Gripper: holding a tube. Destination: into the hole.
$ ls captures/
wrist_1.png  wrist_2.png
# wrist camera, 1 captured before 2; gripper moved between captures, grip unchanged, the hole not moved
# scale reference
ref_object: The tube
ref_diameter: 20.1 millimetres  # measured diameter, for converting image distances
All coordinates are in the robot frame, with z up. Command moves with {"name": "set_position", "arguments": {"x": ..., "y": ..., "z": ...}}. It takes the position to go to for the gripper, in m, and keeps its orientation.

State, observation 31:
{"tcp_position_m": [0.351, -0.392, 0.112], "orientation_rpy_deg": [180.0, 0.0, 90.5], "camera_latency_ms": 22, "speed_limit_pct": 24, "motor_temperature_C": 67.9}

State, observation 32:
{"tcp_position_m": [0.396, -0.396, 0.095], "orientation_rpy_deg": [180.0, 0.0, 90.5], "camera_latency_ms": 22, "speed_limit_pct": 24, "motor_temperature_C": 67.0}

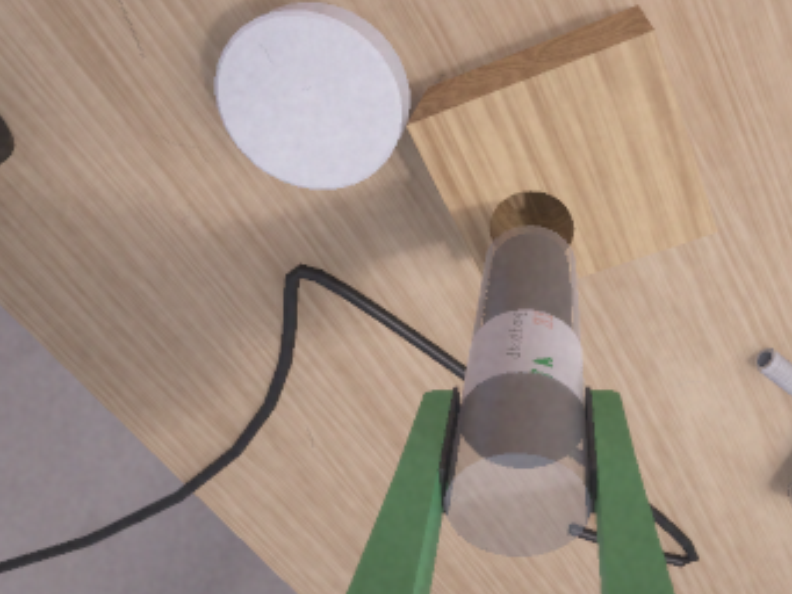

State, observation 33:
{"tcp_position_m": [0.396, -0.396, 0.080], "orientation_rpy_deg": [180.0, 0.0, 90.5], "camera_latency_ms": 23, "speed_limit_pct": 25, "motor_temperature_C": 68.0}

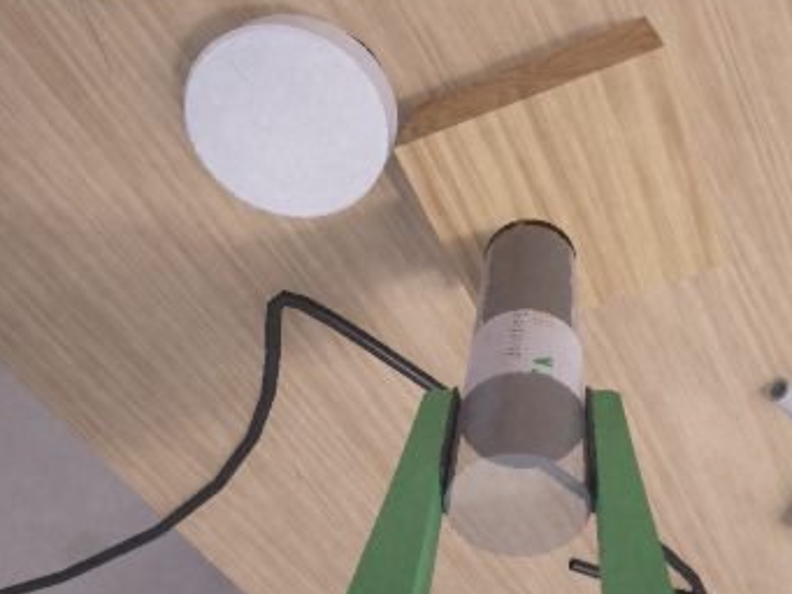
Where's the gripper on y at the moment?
-0.396 m
